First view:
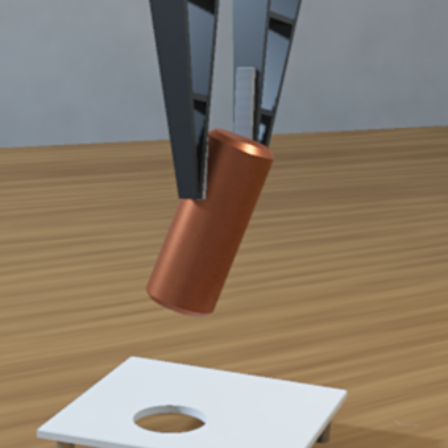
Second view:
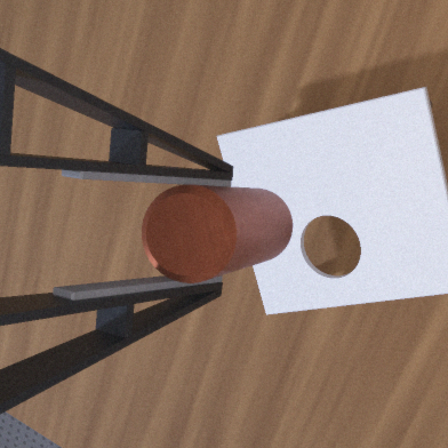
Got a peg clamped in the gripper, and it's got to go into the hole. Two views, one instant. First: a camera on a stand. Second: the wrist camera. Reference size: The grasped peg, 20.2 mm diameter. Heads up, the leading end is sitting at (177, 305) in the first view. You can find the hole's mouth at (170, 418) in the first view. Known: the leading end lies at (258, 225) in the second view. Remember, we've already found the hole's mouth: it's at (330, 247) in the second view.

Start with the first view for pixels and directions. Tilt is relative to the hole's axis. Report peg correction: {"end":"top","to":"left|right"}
{"end":"top","to":"left"}
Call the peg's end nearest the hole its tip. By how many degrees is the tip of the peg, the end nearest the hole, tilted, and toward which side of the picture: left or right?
17.4° to the left
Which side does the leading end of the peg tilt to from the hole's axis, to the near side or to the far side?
Near side
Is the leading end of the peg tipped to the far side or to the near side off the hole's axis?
Near side
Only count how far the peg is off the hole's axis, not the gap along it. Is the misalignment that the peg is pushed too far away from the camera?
Yes
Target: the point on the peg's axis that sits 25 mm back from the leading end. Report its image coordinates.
(209, 225)
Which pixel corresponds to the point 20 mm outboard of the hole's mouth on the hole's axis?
(173, 352)
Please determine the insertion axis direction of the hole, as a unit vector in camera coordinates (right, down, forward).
[-0.13, 0.96, 0.27]
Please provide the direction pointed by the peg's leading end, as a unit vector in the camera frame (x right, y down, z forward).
[-0.39, 0.92, 0.10]
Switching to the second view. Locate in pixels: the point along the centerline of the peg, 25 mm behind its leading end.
(228, 228)
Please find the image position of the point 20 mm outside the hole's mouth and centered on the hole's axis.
(303, 266)
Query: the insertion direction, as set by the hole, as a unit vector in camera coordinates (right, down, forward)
[0.33, -0.27, 0.91]
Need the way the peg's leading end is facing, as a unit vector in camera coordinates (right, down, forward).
[0.12, -0.05, 0.99]
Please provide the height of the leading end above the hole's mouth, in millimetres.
28.4
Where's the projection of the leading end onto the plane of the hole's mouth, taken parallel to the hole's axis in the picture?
(302, 202)
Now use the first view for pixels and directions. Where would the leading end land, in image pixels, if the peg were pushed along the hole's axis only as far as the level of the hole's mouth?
(172, 396)
